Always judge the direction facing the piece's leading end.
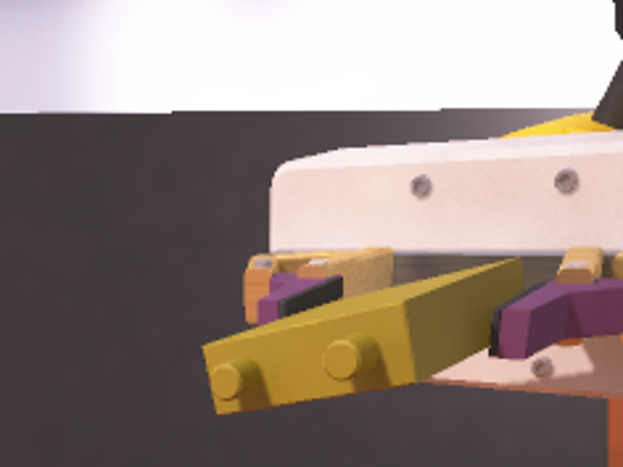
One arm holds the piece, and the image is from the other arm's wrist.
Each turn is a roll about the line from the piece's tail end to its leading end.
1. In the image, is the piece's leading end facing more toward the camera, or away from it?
toward
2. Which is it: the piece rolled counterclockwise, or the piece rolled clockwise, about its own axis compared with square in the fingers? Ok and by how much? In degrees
14° counterclockwise
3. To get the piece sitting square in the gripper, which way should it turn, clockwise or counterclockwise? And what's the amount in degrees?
14° clockwise
